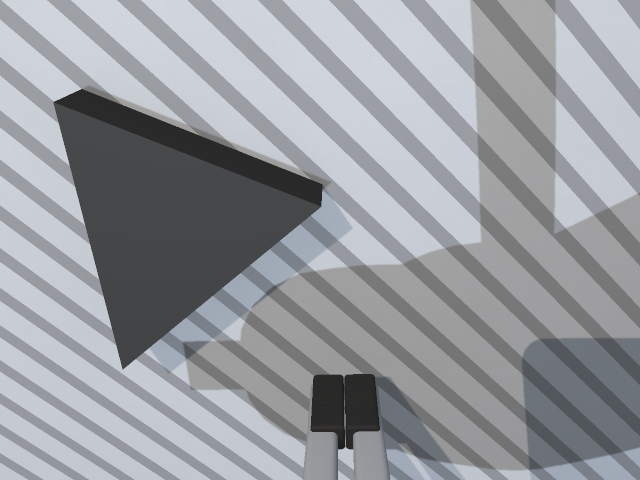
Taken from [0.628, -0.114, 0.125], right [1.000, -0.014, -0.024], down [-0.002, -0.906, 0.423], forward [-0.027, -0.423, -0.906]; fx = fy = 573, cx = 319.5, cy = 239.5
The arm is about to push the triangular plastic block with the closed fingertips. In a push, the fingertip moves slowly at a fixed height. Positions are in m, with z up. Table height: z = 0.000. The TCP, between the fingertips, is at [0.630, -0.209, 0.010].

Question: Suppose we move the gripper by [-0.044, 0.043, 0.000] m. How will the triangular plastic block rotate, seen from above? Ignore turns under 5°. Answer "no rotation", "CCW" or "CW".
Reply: CW

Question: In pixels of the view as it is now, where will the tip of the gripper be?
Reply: [145, 230]
